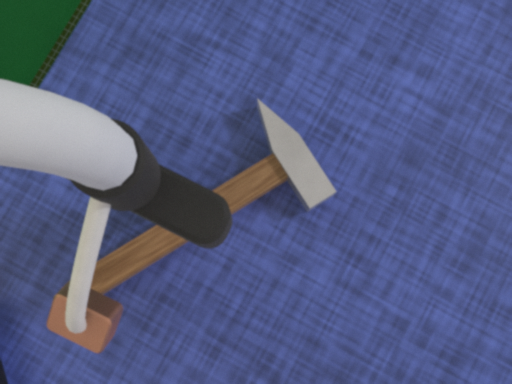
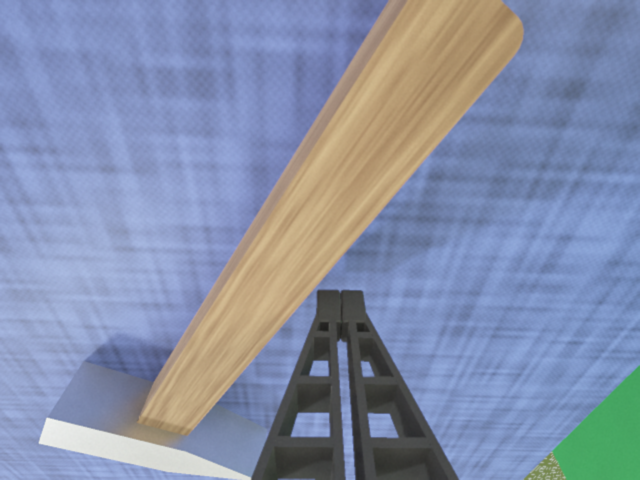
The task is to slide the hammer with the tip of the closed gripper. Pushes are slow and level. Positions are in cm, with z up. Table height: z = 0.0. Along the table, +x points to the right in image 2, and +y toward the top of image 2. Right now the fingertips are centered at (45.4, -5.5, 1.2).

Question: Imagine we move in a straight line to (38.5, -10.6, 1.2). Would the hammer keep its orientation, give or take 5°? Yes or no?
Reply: No
